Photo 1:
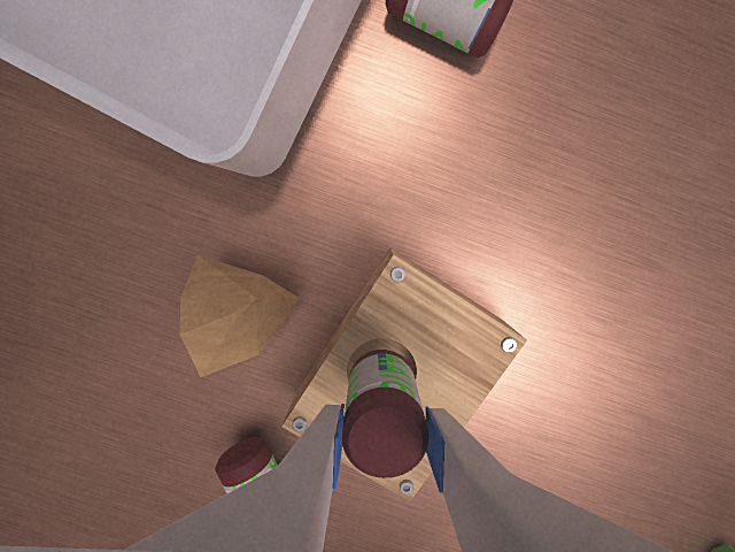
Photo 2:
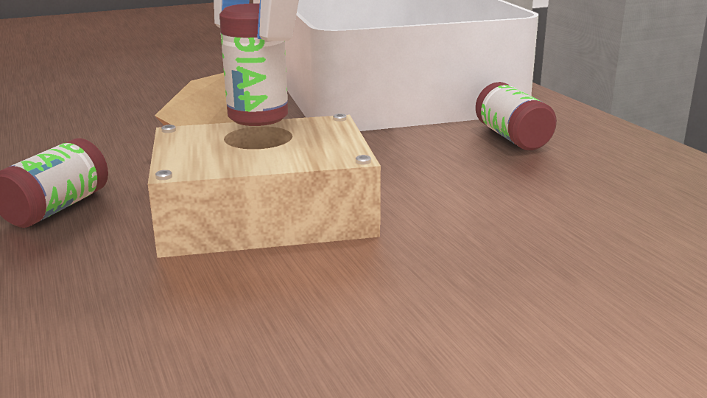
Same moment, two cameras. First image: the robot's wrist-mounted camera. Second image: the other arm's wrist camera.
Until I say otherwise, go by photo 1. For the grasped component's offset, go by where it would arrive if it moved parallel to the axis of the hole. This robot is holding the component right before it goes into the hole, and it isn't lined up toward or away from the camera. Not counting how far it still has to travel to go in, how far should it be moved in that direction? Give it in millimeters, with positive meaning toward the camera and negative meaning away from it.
-1 mm
